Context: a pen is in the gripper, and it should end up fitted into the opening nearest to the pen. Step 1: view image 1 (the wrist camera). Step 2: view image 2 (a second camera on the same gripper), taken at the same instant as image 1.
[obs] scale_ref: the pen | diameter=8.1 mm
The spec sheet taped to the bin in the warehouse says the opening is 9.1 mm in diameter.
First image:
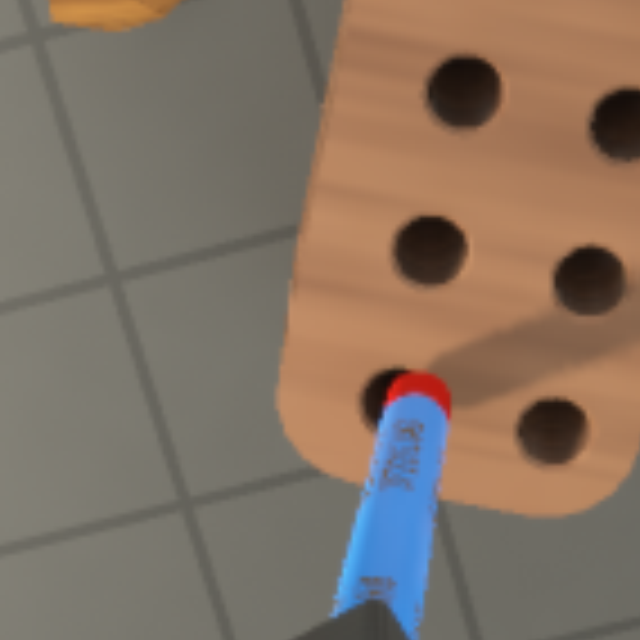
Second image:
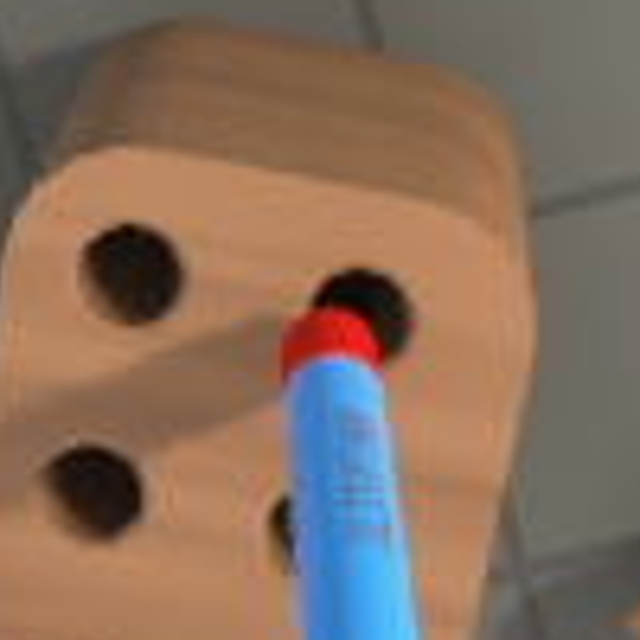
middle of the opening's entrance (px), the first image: (399, 403)
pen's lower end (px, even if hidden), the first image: (419, 400)
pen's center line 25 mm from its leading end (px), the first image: (408, 455)
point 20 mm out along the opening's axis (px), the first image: (400, 459)
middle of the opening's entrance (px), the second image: (357, 322)
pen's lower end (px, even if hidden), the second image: (327, 348)
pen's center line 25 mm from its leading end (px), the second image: (338, 457)
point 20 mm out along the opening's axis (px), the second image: (352, 386)
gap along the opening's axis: 3 mm
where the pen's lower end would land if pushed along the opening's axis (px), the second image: (328, 338)
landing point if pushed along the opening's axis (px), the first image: (419, 392)
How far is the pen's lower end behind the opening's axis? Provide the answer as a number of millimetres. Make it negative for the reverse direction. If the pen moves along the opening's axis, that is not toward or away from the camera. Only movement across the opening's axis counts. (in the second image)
2
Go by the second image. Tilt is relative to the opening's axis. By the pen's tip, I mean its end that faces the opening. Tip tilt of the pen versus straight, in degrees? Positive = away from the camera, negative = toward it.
-4°
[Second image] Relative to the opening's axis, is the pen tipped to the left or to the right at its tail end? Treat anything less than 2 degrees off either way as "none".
right
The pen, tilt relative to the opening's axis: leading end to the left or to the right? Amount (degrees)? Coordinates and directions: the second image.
4 degrees left
